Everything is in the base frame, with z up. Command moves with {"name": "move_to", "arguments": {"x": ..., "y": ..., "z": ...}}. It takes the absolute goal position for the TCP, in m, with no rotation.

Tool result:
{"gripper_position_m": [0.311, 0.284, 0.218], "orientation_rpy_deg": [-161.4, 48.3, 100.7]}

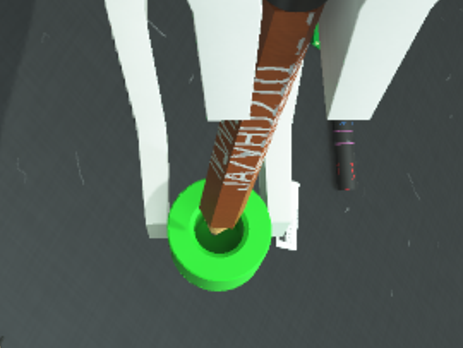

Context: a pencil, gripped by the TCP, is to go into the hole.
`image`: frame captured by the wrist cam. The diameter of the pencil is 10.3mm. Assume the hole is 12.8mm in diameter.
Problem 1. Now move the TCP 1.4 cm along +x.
{"name": "move_to", "arguments": {"x": 0.325, "y": 0.284, "z": 0.218}}
